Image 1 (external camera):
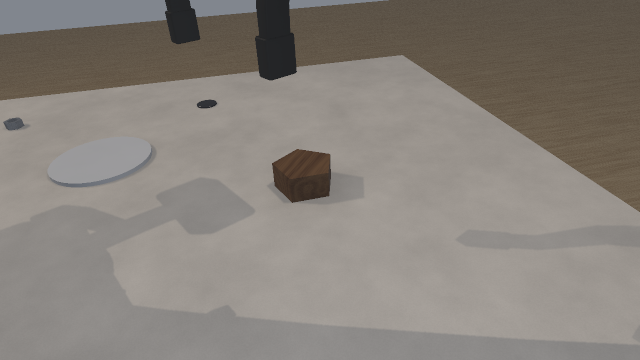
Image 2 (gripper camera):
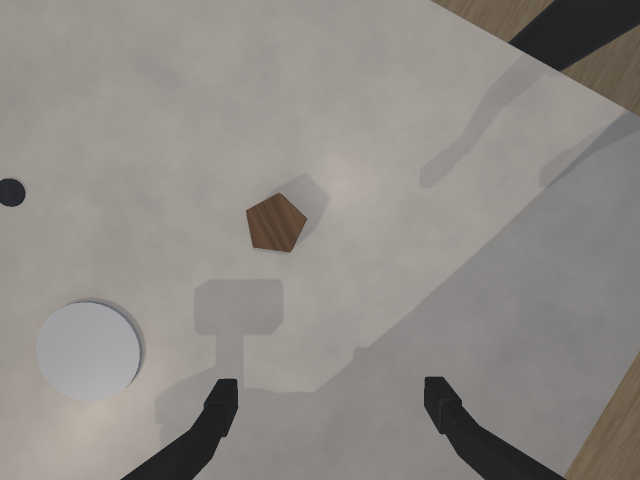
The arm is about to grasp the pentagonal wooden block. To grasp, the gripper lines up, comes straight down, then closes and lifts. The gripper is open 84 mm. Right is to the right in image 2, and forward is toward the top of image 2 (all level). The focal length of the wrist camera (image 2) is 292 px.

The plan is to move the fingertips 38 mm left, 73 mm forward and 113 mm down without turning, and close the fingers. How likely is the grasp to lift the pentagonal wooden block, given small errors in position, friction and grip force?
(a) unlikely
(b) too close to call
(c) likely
c

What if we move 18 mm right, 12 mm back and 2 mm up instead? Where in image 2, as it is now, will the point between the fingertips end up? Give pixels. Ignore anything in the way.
(371, 420)

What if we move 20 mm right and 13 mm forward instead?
(375, 364)

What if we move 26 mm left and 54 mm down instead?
(285, 342)

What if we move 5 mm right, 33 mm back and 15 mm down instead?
(339, 435)
